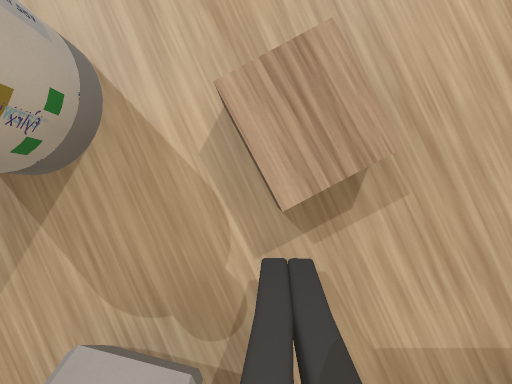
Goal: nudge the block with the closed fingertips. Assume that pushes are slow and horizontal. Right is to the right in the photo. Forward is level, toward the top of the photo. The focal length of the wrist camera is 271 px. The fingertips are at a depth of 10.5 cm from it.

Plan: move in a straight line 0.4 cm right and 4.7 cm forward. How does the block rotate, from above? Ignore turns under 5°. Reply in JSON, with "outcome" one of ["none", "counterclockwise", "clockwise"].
{"outcome": "clockwise"}

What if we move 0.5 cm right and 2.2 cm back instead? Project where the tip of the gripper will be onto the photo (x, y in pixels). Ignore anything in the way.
(298, 328)
